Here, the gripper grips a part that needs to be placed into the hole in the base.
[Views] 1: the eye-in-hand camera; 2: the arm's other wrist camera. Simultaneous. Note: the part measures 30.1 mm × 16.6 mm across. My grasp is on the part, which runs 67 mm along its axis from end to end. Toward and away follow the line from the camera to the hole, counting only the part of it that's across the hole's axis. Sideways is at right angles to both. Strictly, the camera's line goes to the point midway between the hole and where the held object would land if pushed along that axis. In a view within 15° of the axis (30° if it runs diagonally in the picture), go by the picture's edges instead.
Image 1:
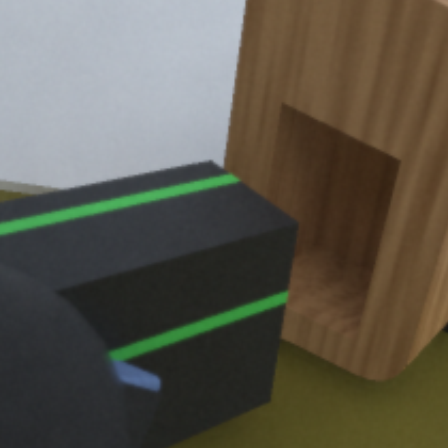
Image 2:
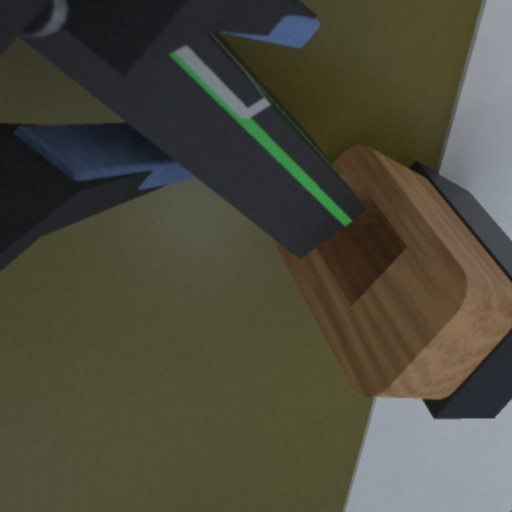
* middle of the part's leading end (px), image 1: x=242, y=286
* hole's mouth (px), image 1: x=321, y=229
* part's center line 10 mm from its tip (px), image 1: x=180, y=306
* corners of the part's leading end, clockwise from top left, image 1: x=211, y=159, x=300, y=222, x=270, y=401, x=193, y=341
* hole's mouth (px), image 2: x=351, y=232
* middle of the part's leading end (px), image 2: x=306, y=194
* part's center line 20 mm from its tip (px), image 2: x=254, y=143
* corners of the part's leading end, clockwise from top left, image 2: x=250, y=179, x=312, y=137, x=367, y=210, x=300, y=259
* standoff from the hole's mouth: 14.5 mm
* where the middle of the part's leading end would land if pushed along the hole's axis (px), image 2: x=351, y=212
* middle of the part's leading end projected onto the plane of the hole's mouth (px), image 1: x=297, y=247
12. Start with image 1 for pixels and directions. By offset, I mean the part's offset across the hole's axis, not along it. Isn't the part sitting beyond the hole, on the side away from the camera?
Yes
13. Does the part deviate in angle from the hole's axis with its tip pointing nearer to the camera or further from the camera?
nearer
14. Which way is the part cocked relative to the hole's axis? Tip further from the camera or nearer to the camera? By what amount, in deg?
10° nearer
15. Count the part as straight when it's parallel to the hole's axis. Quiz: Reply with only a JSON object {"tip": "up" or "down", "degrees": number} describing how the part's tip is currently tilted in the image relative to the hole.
{"tip": "down", "degrees": 14}
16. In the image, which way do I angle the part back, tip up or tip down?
Tip up
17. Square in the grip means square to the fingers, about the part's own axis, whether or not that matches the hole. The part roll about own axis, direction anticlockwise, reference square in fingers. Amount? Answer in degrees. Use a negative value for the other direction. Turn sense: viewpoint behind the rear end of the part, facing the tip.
2
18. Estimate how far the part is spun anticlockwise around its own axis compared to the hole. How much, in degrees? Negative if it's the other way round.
2
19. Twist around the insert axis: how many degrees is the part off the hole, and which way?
2°, counterclockwise
